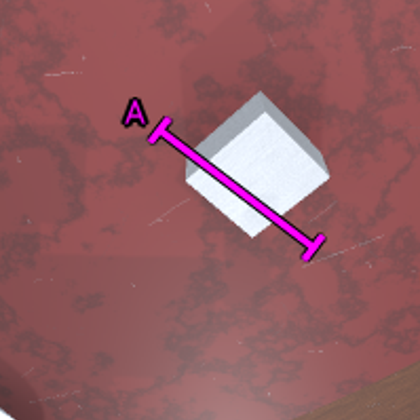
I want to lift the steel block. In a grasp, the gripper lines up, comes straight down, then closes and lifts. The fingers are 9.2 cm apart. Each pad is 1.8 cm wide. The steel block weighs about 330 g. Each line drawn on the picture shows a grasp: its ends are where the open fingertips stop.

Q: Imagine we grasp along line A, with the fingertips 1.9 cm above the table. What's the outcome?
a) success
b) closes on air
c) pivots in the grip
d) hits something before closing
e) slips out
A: a
